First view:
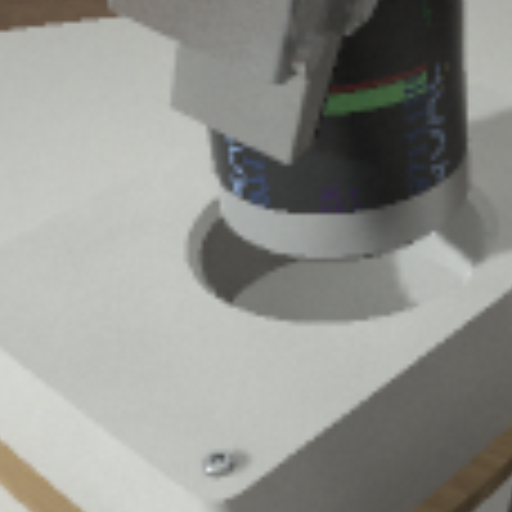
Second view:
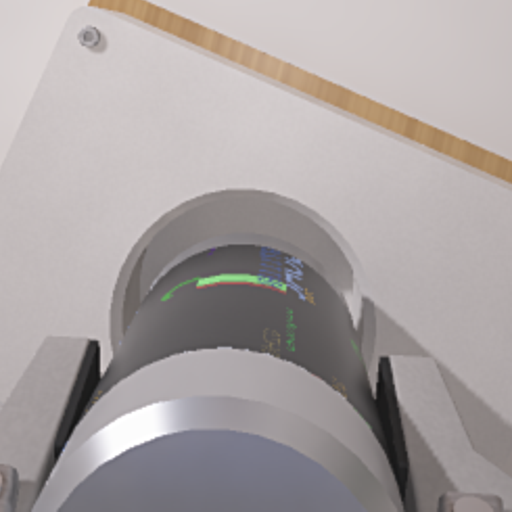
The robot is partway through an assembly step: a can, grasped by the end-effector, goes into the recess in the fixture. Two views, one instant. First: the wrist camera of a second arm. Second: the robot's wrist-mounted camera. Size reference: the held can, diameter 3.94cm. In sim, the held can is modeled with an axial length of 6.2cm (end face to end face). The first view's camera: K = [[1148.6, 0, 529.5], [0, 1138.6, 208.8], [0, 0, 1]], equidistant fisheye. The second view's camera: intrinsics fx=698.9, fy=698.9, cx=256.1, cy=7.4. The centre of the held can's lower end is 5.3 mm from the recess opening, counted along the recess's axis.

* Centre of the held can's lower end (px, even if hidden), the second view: [245, 340]
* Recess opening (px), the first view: [341, 228]
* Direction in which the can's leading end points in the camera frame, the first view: [0.00, 0.85, 0.53]
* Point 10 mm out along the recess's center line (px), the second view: [239, 346]
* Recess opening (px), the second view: [242, 323]
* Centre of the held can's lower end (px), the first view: [345, 198]
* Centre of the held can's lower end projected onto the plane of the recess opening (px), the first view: [347, 226]
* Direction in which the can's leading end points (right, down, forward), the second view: [0.03, 0.05, 1.00]

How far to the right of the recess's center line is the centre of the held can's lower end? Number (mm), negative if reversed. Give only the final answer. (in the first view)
1.1
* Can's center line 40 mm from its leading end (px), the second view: [229, 477]
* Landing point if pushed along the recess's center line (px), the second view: [246, 328]
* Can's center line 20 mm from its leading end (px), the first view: [334, 84]
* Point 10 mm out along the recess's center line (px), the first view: [335, 174]

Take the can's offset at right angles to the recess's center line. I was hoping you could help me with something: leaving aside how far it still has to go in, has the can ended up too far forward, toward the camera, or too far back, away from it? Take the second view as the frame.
back

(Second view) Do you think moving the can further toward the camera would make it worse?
No
